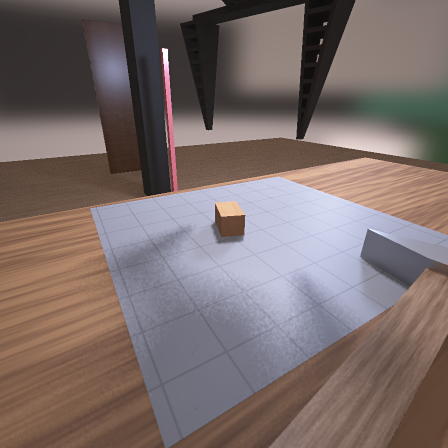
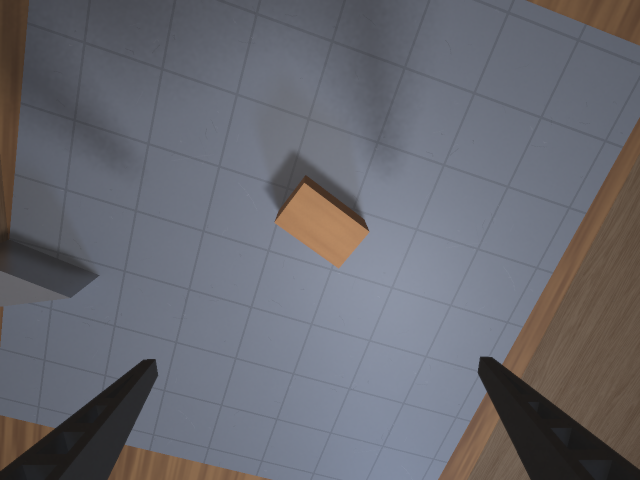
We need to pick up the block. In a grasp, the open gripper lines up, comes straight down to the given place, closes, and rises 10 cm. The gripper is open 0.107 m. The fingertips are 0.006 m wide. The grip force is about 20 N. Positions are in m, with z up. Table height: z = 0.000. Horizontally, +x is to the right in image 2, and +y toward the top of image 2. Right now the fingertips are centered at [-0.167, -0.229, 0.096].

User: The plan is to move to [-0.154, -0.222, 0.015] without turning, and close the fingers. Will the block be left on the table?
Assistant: Yes

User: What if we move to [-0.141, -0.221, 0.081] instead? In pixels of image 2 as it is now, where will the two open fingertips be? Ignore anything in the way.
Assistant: [242, 323] and [536, 321]

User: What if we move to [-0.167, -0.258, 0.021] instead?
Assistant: [217, 326] and [417, 325]
